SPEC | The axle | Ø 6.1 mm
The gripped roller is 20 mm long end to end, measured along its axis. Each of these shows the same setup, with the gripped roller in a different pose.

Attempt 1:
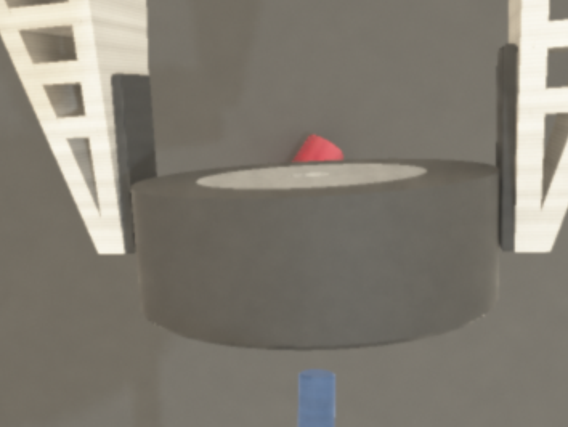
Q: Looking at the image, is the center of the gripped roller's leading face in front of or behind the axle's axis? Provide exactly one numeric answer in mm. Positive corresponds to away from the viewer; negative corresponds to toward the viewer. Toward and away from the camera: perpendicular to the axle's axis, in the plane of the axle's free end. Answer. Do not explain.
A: -2.1
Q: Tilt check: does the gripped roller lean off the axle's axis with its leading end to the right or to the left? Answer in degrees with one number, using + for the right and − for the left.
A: 3
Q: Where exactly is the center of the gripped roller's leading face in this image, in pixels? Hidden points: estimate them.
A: (313, 297)
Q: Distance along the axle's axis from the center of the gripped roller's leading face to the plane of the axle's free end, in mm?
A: 13.0 mm

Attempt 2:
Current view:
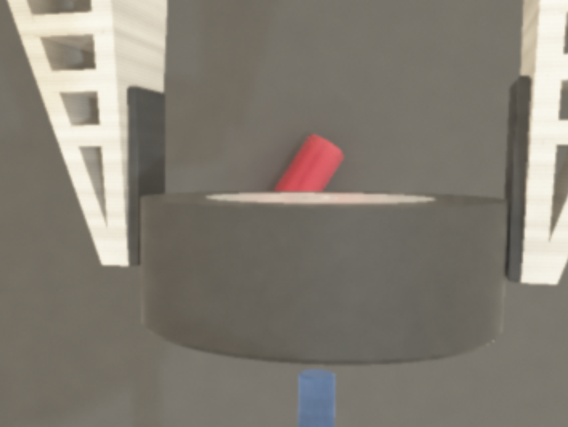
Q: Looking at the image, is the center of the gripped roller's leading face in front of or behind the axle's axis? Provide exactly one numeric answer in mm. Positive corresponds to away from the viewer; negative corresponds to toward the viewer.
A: -3.6
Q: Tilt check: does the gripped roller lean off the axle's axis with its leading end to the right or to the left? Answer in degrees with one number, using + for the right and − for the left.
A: 0
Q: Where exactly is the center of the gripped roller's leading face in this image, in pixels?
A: (315, 321)
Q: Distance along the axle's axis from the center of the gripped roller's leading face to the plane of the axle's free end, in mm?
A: 9.4 mm

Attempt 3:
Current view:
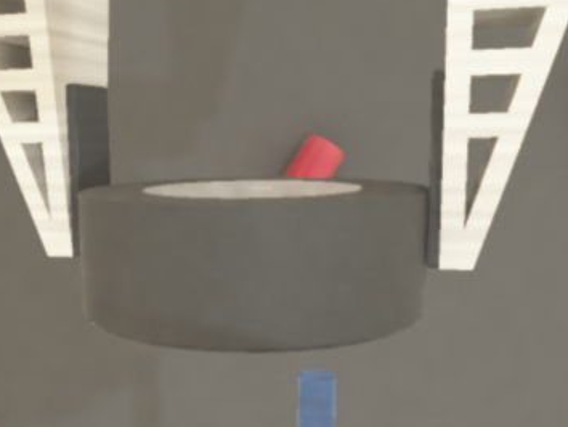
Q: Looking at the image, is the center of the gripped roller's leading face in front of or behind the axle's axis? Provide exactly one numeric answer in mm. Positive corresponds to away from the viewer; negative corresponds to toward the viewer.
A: 1.3
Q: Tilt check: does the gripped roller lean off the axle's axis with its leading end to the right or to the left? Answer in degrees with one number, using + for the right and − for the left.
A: 1
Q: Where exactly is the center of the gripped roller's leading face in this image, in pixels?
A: (252, 306)
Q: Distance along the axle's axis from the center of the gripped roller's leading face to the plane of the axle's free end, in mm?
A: 10.8 mm

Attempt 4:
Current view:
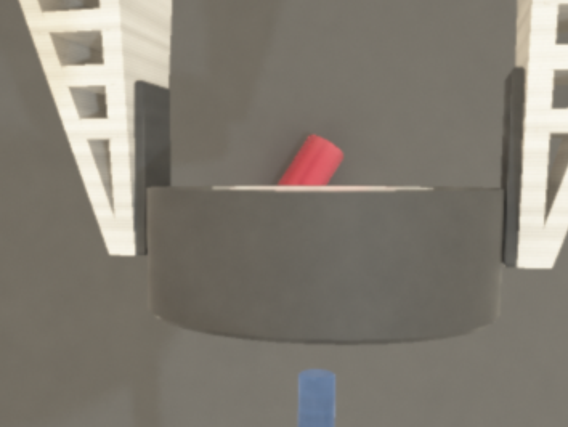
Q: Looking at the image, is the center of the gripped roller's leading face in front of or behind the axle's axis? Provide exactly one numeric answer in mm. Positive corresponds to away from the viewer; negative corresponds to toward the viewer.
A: 0.0
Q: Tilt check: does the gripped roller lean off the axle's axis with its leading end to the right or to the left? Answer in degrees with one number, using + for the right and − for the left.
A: 0
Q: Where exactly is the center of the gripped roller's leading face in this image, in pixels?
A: (318, 308)
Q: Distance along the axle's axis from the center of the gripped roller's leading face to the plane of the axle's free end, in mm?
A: 10.8 mm

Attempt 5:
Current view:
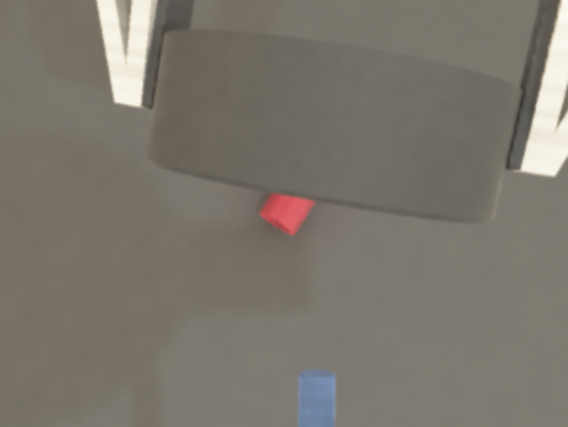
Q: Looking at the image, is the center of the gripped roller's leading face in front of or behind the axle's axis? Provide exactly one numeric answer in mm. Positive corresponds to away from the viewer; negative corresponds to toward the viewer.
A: 0.9
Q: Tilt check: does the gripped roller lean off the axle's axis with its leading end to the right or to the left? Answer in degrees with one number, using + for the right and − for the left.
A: -10
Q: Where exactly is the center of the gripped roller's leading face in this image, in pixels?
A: (314, 190)
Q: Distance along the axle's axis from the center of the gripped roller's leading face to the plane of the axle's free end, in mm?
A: 30.1 mm
